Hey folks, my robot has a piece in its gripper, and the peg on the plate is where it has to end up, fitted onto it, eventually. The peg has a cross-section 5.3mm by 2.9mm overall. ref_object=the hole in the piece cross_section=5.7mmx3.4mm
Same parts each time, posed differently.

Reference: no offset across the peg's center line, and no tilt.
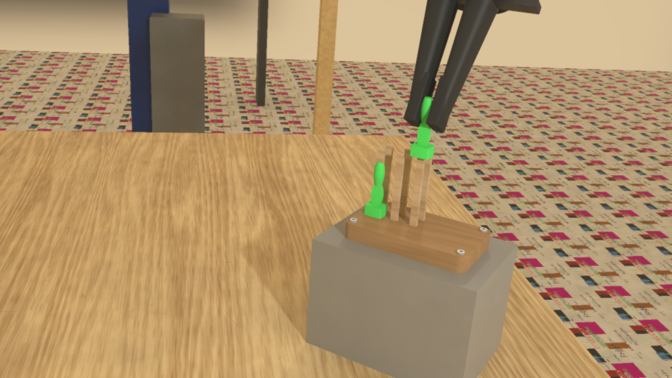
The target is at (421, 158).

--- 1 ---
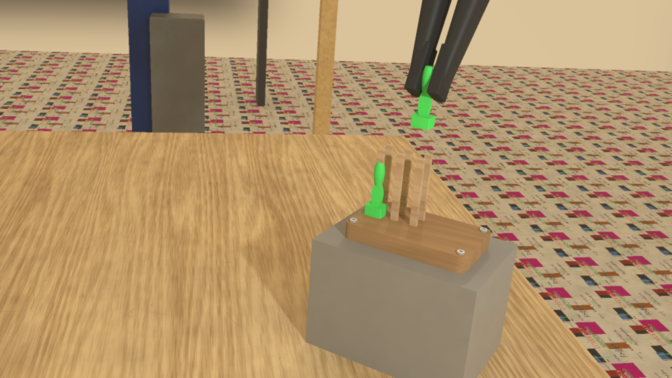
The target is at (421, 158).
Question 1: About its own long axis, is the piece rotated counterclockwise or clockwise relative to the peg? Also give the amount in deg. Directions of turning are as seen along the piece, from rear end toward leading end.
0 deg

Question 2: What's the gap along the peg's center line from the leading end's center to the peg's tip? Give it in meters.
0.0228 m

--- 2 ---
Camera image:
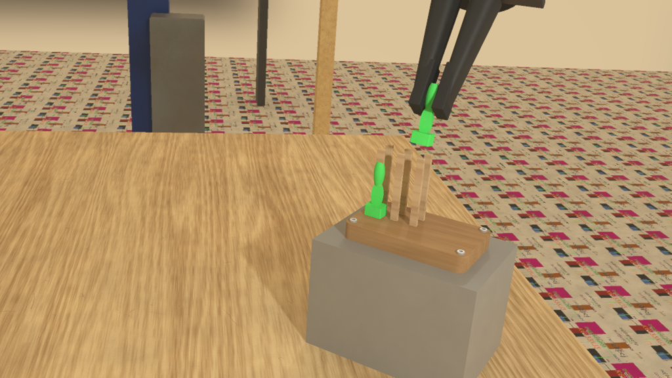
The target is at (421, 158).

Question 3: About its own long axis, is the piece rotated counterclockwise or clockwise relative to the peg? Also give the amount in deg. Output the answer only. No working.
Counterclockwise, 3 deg

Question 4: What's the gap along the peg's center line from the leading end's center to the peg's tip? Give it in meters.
0.0116 m

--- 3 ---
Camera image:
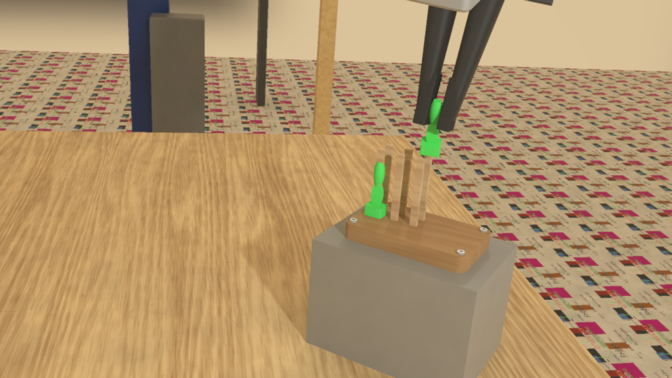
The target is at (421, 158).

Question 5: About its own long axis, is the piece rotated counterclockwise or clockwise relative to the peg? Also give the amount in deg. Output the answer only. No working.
Counterclockwise, 20 deg

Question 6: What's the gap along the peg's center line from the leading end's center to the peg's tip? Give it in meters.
0.0066 m

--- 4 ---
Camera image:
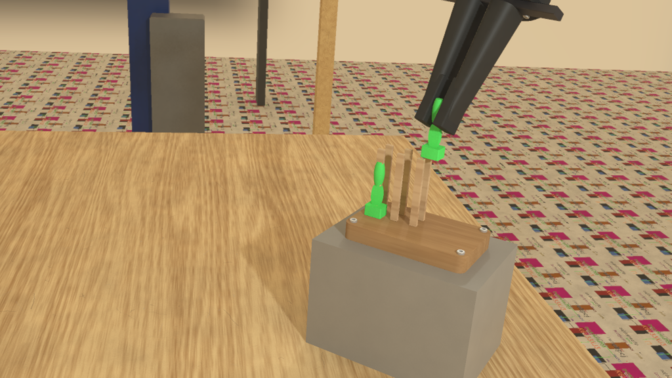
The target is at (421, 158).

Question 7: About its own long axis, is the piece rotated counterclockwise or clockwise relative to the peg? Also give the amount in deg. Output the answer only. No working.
Clockwise, 2 deg

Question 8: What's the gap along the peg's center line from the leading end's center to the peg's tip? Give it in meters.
0.0004 m

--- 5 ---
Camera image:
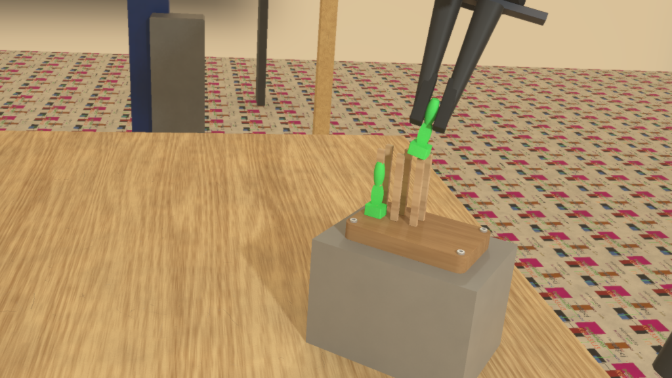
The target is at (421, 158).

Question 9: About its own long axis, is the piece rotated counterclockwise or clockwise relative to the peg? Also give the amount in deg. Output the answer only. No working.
Counterclockwise, 6 deg

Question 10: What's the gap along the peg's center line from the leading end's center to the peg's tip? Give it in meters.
0.0023 m

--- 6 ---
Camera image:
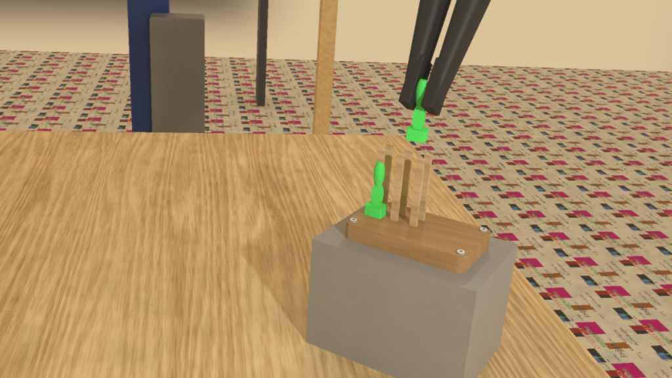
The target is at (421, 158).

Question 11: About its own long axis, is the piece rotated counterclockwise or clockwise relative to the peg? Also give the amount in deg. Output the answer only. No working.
Counterclockwise, 11 deg

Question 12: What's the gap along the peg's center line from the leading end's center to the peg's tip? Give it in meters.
0.0134 m

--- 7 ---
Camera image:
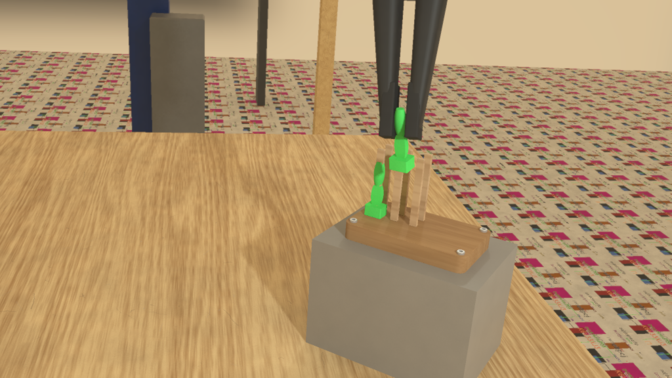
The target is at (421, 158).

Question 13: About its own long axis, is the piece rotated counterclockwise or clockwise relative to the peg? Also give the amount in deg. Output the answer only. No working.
Clockwise, 3 deg

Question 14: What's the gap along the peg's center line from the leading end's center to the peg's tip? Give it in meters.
0.0023 m
